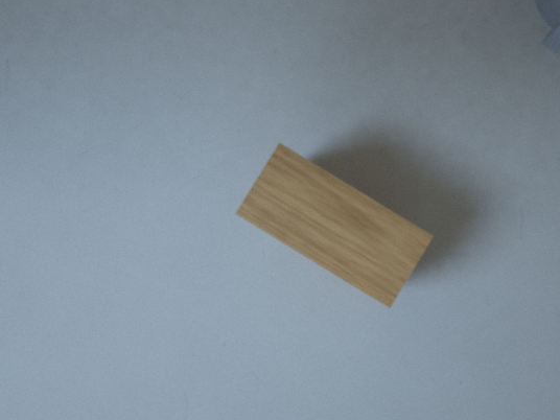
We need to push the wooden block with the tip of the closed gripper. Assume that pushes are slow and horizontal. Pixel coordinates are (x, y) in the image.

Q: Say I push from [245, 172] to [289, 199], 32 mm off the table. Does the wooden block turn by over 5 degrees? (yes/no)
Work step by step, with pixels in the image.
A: In the image, it goes mostly right.
The center of mass is at [334, 227].
The push's line passes through the center of mass.
Pushing right, through the center of mass, slides it with almost no turn.
Answer: no
